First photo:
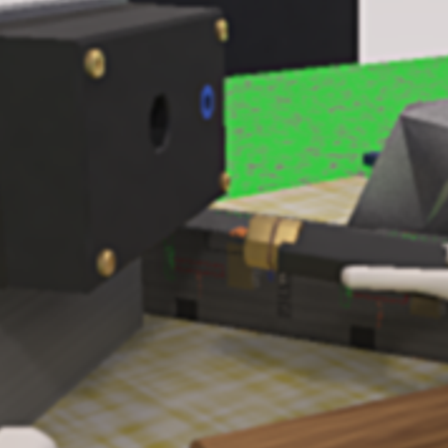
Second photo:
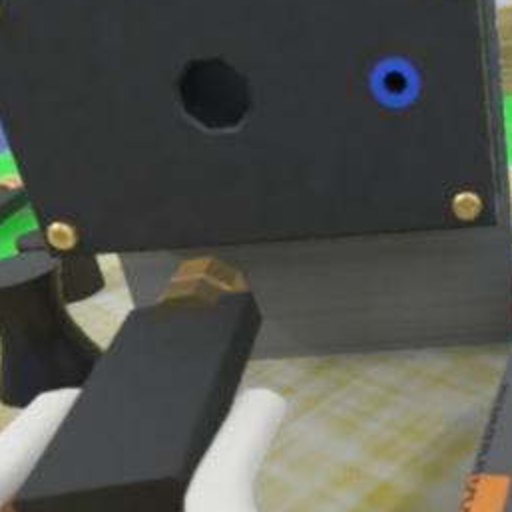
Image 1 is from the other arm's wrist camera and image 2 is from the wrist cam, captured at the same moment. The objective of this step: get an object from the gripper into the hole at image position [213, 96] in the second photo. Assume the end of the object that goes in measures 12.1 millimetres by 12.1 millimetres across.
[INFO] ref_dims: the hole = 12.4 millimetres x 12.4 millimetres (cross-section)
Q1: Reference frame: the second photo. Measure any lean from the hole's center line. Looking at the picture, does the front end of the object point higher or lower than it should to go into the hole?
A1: higher
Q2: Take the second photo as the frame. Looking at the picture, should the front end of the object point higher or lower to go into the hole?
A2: lower
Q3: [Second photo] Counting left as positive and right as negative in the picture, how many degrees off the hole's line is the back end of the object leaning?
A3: -3°
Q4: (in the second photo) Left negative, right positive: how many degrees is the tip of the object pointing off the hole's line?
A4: -3°
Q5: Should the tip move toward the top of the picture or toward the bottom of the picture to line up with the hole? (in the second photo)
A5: Up
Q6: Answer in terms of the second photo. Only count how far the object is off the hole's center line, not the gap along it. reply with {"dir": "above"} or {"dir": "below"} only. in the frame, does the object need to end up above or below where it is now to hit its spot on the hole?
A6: {"dir": "above"}
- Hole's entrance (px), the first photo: x=160, y=122
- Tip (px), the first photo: x=250, y=239
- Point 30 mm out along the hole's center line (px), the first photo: x=280, y=130
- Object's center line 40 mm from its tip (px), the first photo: x=408, y=266
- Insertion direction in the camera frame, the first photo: [-0.99, -0.07, 0.14]
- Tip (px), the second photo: x=211, y=286
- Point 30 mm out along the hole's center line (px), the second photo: x=146, y=144
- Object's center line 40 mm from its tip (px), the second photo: x=129, y=455
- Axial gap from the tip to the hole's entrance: 22.1 mm
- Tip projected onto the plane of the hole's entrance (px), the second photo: x=248, y=235
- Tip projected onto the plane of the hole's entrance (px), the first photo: x=165, y=232
